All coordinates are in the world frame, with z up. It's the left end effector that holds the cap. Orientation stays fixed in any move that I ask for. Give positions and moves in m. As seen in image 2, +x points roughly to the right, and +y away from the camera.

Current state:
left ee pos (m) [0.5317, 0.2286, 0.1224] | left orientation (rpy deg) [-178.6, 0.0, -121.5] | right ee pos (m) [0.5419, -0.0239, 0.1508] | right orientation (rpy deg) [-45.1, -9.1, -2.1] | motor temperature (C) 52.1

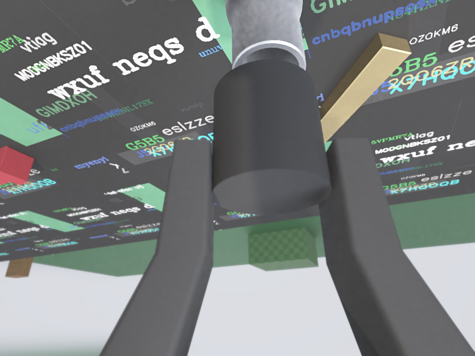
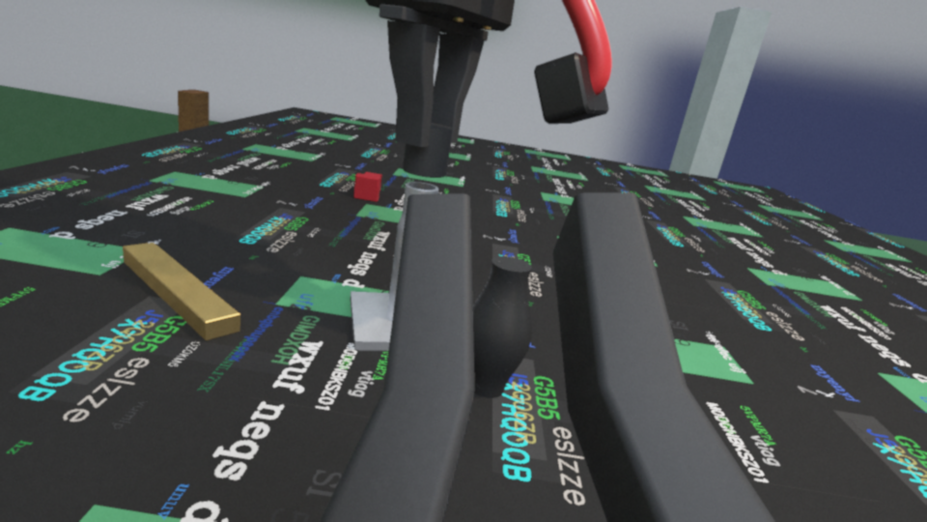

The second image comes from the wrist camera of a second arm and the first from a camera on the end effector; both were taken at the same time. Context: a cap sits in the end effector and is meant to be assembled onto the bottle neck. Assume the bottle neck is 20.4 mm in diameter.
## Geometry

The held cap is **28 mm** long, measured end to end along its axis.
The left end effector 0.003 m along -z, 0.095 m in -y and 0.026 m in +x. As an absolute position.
[0.5577, 0.1336, 0.1194]

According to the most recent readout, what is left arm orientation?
[-178.6, 0.0, -121.5]
